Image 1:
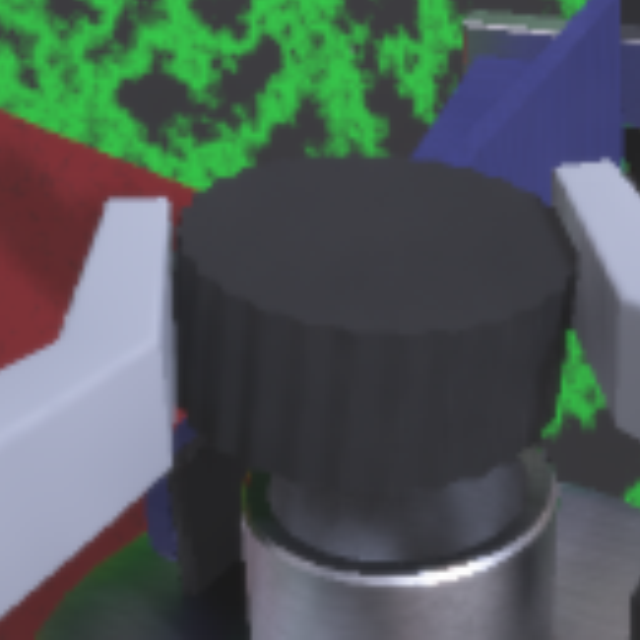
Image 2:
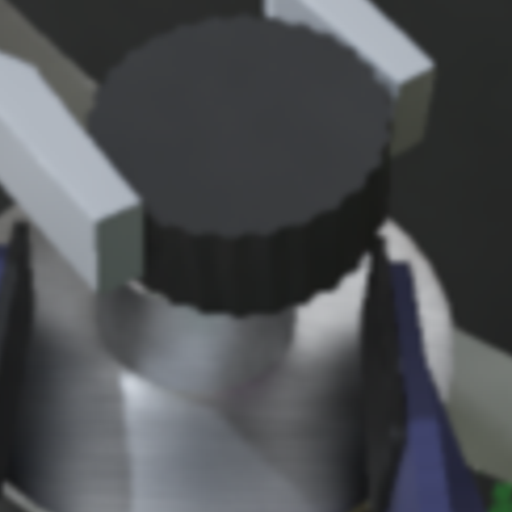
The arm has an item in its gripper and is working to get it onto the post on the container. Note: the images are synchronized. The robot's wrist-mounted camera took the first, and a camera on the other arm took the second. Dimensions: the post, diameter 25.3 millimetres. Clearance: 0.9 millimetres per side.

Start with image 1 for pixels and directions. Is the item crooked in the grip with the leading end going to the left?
yes
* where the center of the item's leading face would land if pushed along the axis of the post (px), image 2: (242, 242)

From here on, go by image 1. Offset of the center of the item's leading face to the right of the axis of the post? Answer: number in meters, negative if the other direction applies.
-0.0025

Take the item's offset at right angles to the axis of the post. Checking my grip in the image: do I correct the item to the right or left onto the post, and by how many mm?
Right, 2.5 mm
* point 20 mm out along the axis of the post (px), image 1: (393, 280)
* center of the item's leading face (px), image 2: (245, 202)
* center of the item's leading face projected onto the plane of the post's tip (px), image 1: (366, 449)
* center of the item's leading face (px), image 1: (364, 382)
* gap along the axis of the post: 0.0071 m
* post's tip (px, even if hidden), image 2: (200, 219)

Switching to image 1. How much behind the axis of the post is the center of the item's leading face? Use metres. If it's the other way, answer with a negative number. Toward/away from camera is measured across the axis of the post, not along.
0.0054

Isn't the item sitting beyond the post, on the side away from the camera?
Yes
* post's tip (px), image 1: (398, 485)

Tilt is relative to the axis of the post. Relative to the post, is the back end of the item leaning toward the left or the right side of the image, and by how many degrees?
Toward the right side, 6 degrees

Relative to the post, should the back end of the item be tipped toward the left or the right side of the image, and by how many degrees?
Toward the left side, 6 degrees

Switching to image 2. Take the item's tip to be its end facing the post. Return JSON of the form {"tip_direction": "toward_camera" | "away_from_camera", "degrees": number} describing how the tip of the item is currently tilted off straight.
{"tip_direction": "away_from_camera", "degrees": 3}
